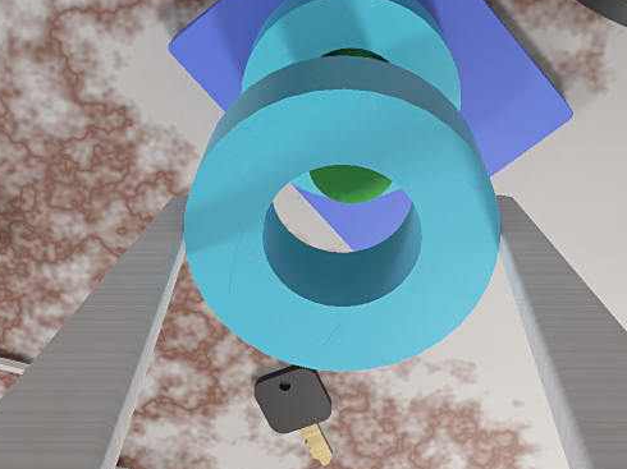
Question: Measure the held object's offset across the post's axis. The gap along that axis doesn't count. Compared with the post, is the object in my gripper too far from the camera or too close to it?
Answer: It's too close to the camera.

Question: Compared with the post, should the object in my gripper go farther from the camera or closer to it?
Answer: It should go farther from the camera.

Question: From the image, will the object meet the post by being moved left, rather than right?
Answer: No

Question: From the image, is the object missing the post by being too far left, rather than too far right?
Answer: Yes

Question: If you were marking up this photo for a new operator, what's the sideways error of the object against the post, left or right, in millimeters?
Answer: Left, 2.4 mm
